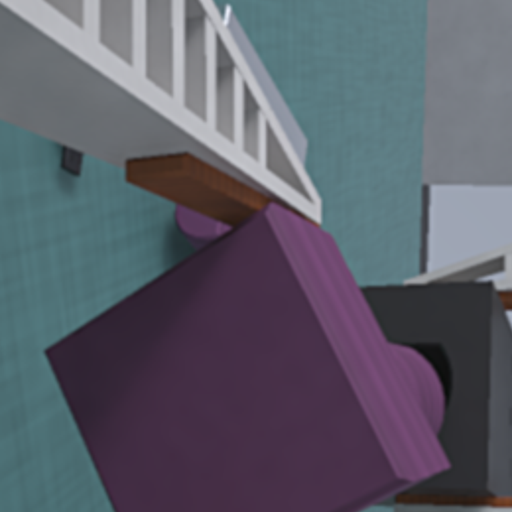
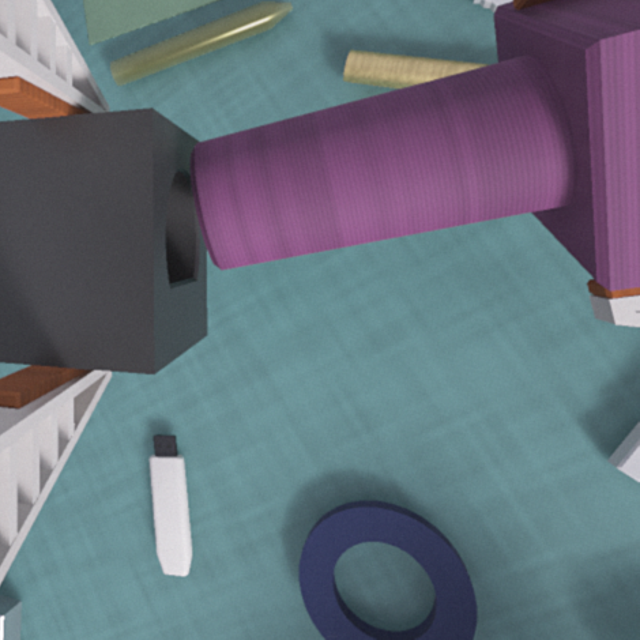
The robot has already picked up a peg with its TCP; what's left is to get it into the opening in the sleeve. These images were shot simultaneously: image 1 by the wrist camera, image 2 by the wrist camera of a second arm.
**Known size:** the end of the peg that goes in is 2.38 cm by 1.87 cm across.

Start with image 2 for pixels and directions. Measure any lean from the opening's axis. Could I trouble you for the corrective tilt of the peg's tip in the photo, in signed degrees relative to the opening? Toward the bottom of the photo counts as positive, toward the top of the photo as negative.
-11°
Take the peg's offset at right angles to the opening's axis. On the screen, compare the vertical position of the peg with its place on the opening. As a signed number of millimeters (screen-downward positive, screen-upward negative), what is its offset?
-5.2 mm
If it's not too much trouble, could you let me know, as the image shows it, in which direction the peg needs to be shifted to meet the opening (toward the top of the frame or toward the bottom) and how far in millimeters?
Toward the bottom of the frame, 5.2 mm
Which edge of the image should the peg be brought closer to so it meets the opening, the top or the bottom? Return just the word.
bottom
